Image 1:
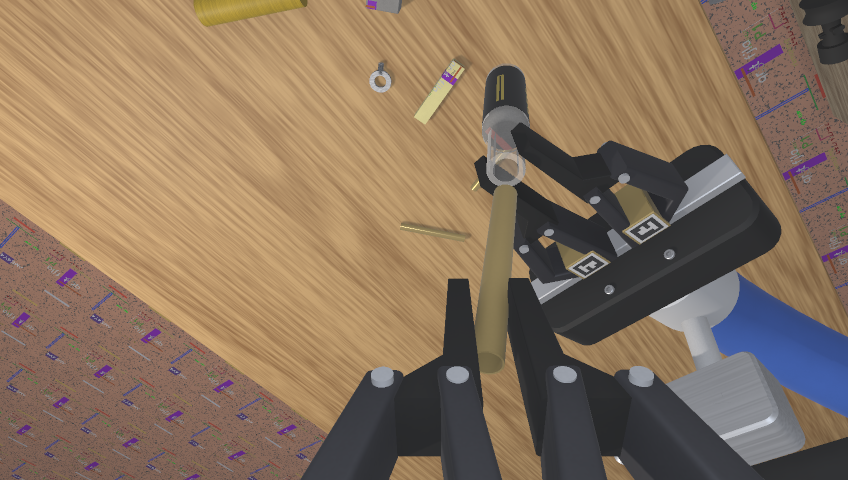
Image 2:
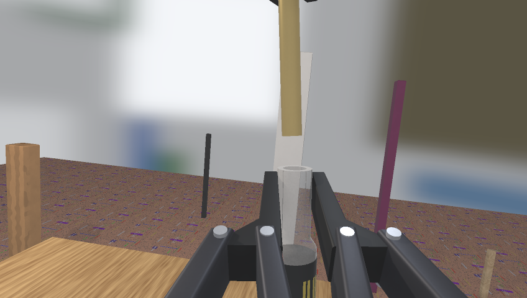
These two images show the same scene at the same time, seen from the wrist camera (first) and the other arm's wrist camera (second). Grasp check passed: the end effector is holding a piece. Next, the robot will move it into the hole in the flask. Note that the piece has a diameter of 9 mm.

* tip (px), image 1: (505, 194)
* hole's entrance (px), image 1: (505, 170)
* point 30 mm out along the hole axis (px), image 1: (506, 210)
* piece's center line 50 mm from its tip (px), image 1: (496, 279)
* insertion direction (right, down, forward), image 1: [0.13, -0.59, 0.80]
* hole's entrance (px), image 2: (294, 168)
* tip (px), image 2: (291, 135)
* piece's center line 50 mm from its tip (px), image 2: (289, 19)
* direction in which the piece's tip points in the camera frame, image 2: [0.03, 1.00, 0.07]
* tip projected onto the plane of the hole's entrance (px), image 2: (291, 168)
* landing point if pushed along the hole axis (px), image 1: (505, 175)

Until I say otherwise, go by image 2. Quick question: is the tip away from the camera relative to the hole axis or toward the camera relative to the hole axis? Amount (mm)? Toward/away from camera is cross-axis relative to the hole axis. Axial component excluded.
toward, 1.8 mm

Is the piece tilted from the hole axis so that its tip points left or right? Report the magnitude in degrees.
right, 3 degrees

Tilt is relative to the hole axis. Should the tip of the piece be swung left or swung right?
It should be swung left.

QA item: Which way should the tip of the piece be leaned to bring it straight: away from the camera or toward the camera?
The tip should be leaned 2° away from the camera.

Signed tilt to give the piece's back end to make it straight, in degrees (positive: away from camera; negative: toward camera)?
-2°

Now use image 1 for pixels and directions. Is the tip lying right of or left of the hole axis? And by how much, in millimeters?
left, 0.2 mm

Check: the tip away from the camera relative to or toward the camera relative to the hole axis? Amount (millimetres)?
away, 2.4 mm
